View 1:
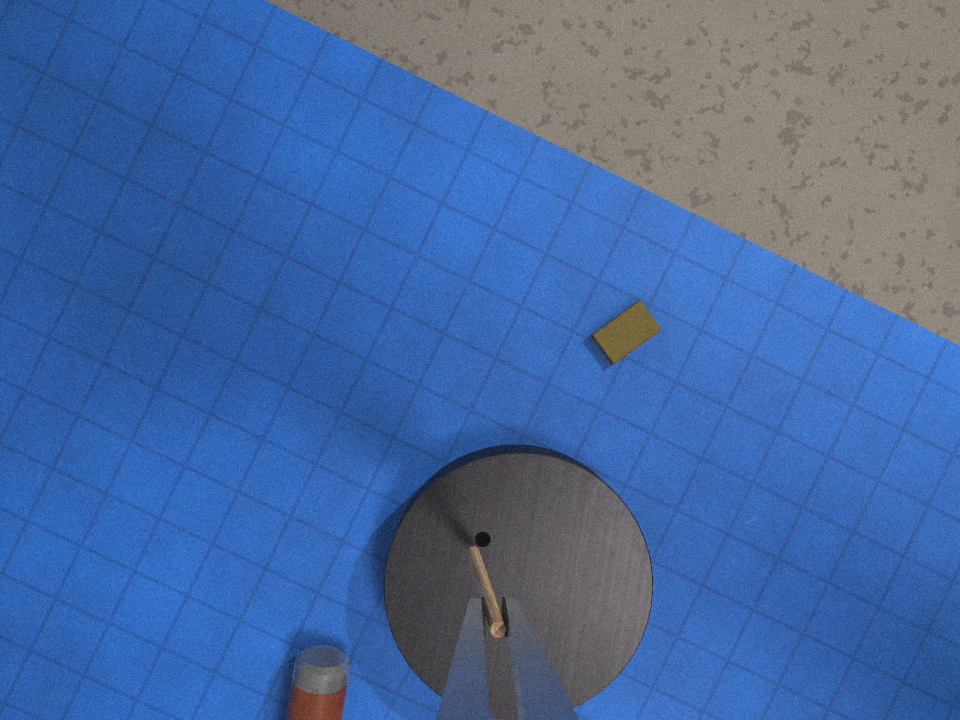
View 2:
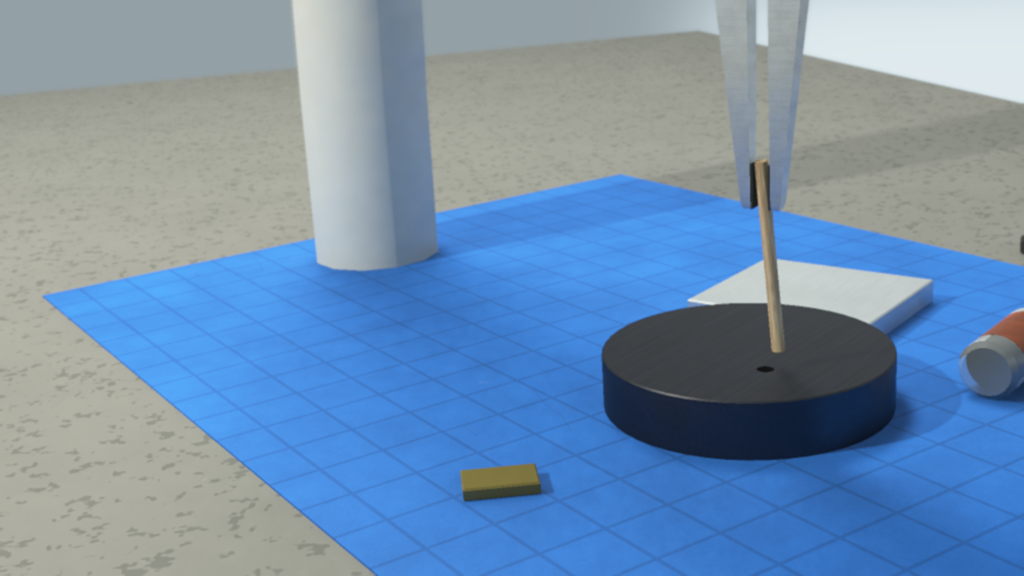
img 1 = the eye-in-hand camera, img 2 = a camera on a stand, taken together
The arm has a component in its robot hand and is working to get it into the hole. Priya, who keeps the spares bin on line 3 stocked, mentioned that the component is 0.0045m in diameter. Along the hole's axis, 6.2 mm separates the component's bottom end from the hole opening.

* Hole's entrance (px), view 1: (482, 539)
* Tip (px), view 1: (473, 551)
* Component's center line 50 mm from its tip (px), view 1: (490, 605)
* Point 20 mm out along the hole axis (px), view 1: (484, 556)
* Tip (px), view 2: (778, 351)
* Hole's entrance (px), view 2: (765, 369)
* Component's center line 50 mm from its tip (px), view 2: (765, 209)
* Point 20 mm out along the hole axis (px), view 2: (765, 314)
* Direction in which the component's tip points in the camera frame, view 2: [0.14, 0.96, 0.24]
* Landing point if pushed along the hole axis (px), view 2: (778, 368)
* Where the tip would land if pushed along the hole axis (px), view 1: (472, 546)
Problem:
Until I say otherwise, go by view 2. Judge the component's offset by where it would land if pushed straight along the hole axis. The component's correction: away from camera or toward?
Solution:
Toward the camera.
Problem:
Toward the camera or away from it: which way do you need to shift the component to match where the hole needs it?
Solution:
Toward
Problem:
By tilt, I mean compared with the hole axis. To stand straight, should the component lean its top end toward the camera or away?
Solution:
toward
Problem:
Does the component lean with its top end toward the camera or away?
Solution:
away
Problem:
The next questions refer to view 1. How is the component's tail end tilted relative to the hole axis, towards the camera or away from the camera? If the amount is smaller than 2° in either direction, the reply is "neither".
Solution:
neither
